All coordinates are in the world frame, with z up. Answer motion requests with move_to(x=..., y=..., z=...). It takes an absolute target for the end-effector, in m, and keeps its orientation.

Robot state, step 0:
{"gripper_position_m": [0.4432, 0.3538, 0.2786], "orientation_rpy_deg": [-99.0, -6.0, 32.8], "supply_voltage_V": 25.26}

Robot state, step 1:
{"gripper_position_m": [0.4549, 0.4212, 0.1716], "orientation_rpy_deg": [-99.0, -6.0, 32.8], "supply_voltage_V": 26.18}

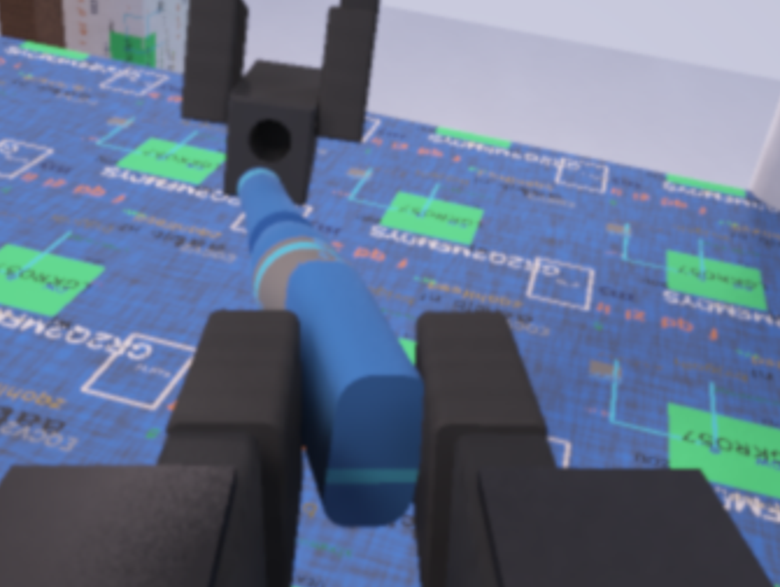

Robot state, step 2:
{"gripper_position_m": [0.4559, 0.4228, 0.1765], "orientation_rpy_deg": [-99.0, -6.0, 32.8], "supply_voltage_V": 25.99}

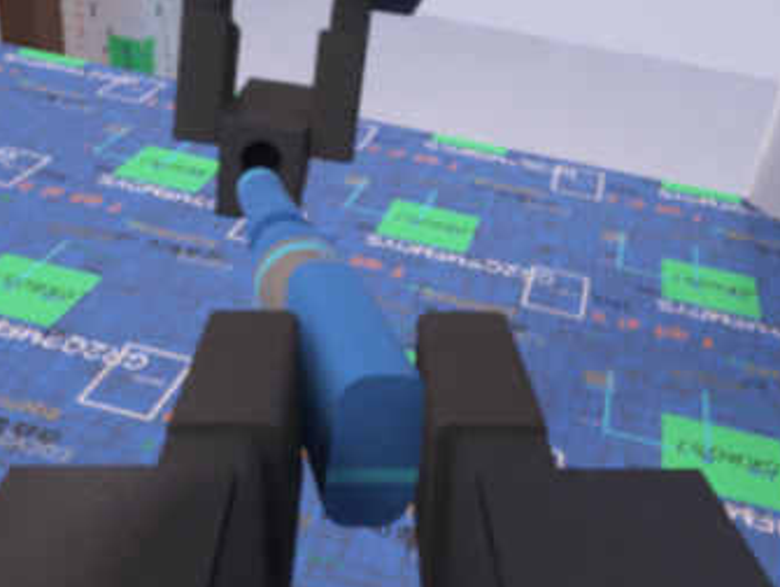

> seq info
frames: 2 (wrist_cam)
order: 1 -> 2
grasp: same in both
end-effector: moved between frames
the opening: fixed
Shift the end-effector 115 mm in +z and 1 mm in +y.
move_to(x=0.4559, y=0.4238, z=0.2915)

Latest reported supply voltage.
25.99 V
